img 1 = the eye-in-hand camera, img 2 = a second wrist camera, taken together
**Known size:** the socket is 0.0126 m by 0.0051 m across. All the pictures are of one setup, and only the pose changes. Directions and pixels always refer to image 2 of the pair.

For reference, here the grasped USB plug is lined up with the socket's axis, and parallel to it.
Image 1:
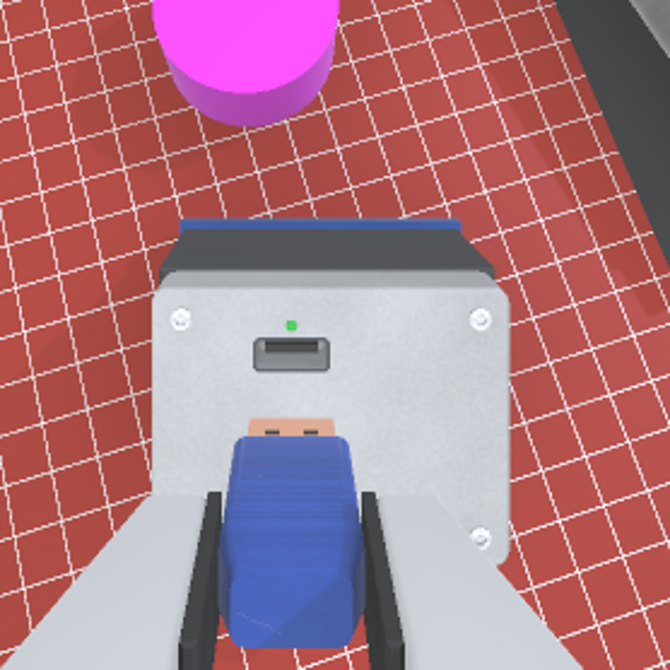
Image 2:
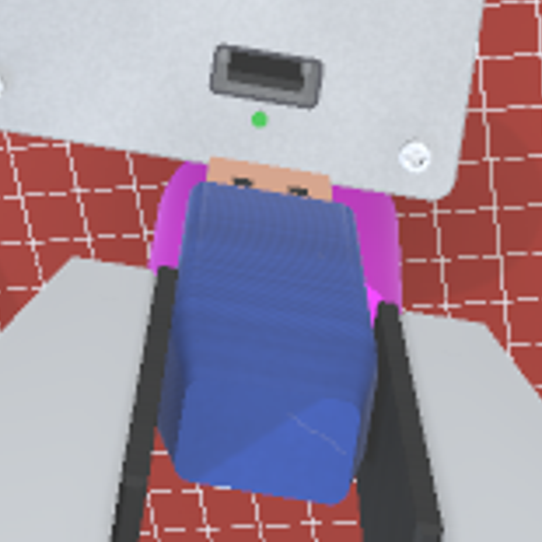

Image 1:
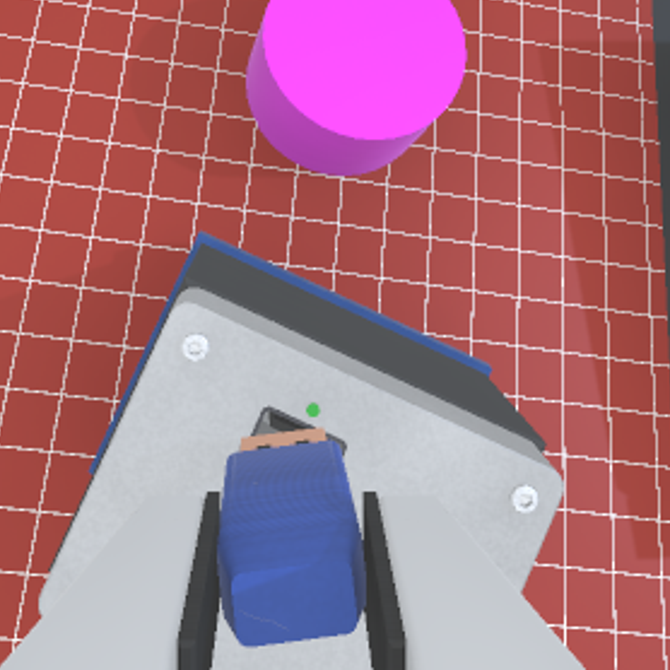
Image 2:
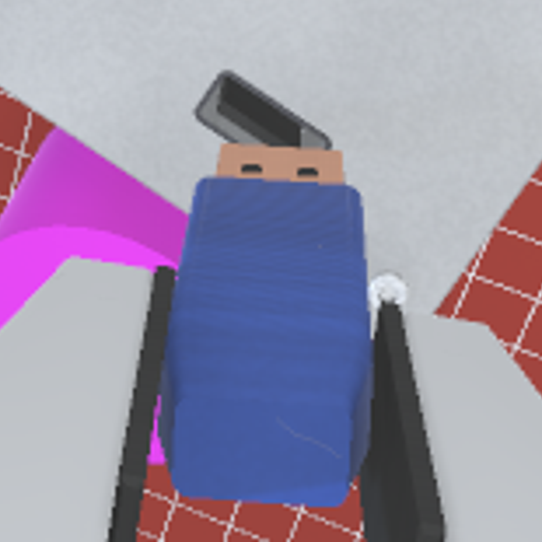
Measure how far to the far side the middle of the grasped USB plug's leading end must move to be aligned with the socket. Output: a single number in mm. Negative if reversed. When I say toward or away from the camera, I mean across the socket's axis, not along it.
-1.4
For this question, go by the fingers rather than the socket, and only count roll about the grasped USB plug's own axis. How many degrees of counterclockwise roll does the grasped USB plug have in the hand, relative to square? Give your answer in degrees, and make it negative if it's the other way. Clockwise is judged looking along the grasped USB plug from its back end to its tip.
6.5
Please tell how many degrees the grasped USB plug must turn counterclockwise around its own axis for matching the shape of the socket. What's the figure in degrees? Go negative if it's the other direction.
-31.3
